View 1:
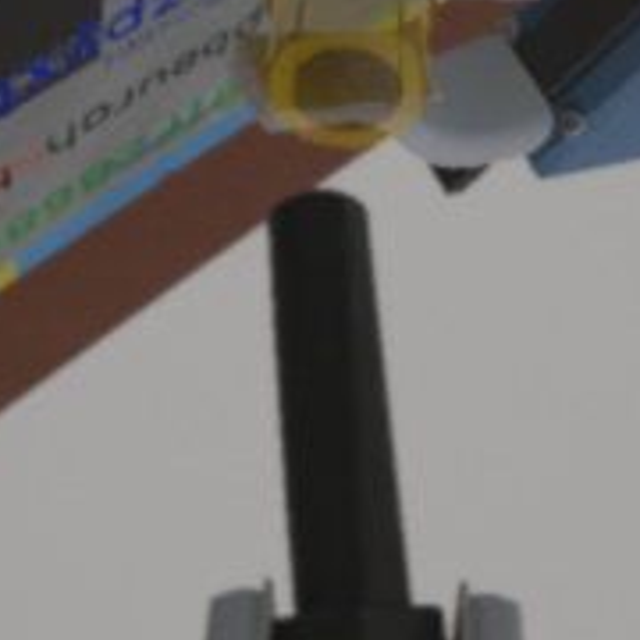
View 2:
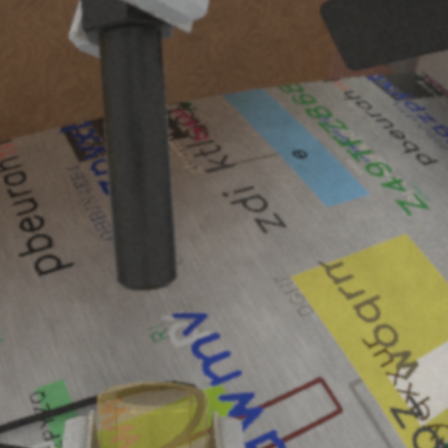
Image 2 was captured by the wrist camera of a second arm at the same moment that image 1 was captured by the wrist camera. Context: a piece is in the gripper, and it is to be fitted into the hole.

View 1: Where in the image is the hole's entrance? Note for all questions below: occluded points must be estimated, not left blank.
[345, 90]

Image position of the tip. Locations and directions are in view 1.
[317, 210]

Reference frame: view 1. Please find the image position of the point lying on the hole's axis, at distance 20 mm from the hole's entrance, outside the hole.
[339, 216]

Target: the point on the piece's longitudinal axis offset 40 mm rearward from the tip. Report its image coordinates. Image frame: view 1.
[350, 583]

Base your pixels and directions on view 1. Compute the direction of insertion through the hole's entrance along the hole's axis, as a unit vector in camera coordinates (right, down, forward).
[0.00, -0.78, 0.62]

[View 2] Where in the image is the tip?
[147, 284]

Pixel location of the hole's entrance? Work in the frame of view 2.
[153, 394]

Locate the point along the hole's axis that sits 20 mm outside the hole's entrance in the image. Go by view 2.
[153, 281]

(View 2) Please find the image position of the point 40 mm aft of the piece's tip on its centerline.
[131, 54]

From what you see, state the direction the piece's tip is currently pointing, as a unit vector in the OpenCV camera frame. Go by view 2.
[0.07, 0.97, 0.24]

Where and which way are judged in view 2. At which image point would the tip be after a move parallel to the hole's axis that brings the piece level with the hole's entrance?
[147, 391]

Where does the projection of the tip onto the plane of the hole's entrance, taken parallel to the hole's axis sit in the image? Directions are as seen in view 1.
[325, 88]

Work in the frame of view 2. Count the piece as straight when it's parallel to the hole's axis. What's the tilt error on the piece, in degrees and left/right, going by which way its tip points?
4° right

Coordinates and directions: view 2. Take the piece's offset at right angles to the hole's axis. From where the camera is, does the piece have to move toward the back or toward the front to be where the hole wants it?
front

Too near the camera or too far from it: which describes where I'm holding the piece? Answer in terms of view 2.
Too far from it.

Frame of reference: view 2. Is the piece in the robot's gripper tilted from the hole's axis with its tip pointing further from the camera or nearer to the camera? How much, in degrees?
further, 10 deg

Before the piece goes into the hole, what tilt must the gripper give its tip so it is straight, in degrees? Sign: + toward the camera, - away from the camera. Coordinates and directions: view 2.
+10°

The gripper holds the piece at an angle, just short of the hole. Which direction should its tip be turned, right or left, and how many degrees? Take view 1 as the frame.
Right, 7 degrees
